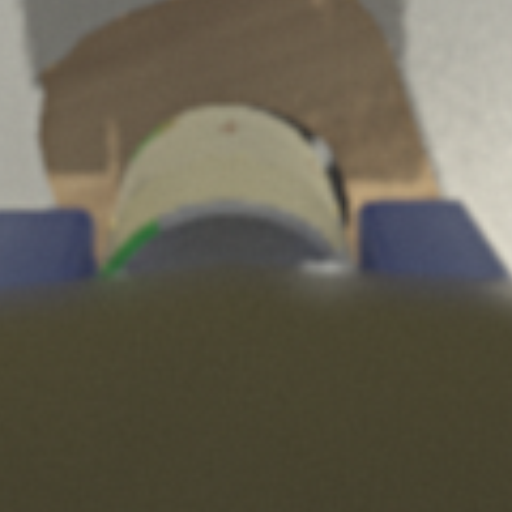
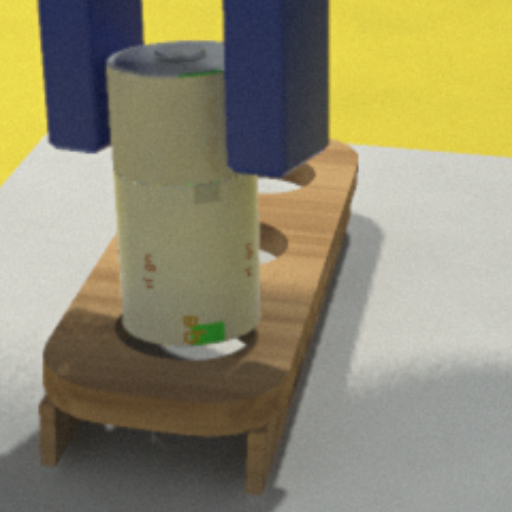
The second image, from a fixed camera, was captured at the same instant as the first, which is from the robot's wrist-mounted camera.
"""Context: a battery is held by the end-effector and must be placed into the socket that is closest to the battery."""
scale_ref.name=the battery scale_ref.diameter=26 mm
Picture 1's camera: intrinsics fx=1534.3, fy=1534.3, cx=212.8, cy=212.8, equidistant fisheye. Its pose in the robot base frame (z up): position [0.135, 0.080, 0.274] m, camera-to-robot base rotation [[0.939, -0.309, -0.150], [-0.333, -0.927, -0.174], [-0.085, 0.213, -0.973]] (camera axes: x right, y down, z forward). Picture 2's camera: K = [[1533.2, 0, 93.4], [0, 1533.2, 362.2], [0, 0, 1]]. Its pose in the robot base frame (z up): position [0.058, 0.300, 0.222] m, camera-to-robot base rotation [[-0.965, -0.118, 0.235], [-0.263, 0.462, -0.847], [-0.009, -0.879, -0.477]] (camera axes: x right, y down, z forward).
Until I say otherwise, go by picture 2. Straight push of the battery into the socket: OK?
Not yet. Swing the battery's back end 4° right and 4° toward the camera, pivoting on its leading end. Move the battery 1.3 mm left and 1.6 mm away from the camera. Then push it straight in.
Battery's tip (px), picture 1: (225, 210)
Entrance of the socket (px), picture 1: (242, 211)
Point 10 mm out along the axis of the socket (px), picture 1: (236, 230)
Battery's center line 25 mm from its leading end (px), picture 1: (226, 264)
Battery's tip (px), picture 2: (191, 319)
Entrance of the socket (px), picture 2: (184, 327)
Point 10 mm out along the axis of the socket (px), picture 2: (185, 279)
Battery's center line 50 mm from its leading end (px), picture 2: (180, 56)
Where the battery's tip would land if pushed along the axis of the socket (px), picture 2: (191, 331)
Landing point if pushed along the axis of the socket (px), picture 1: (226, 205)
